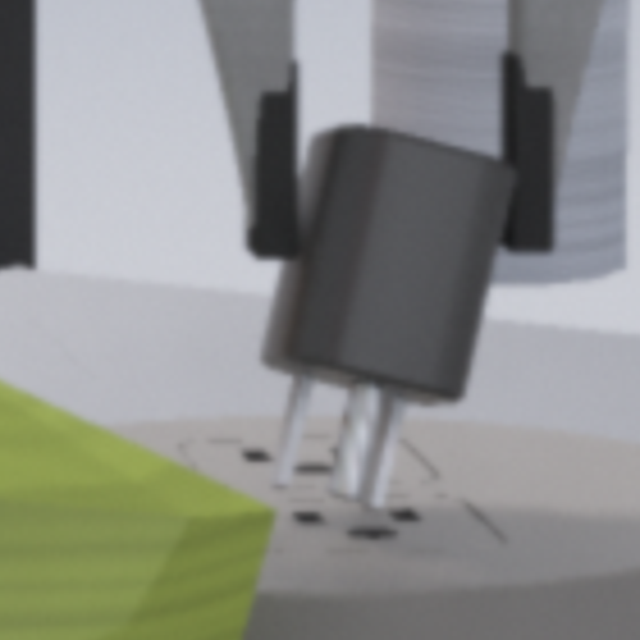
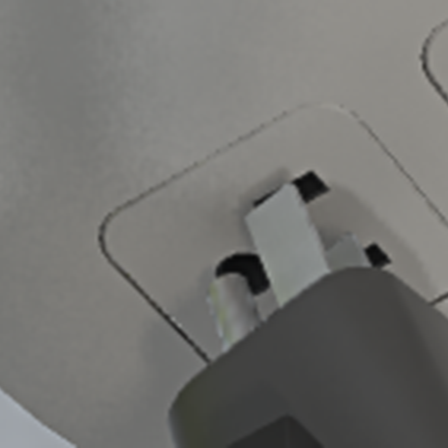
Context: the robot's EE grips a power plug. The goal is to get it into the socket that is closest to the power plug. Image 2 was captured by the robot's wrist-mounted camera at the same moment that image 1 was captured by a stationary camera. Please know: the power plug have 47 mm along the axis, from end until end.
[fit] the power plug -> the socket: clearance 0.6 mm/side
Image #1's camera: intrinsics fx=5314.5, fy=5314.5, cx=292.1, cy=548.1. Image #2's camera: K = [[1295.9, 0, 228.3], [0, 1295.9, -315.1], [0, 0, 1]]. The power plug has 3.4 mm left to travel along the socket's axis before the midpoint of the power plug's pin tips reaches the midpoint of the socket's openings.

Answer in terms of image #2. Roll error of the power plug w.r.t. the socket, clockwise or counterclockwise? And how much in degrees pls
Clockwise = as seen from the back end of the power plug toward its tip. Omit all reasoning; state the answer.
Counterclockwise, 1°

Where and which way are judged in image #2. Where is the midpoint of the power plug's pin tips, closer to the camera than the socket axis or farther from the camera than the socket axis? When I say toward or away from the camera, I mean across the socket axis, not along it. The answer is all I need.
Closer

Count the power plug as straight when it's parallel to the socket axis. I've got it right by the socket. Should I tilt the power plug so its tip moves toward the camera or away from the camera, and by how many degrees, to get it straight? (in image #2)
Tip away from the camera, 6°

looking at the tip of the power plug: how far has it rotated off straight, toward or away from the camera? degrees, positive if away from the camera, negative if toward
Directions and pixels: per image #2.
-6°
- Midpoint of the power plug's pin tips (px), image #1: [333, 498]
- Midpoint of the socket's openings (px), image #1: [363, 524]
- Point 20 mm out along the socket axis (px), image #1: [365, 372]
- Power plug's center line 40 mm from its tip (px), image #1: [401, 199]
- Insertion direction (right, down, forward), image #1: [-0.01, 0.98, 0.20]
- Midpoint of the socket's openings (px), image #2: [286, 252]
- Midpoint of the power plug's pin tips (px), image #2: [265, 253]
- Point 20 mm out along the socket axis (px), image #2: [290, 405]
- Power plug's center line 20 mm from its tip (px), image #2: [331, 415]
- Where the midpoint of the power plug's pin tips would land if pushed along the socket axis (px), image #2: [265, 230]
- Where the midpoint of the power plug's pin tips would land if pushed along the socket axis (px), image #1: [333, 524]
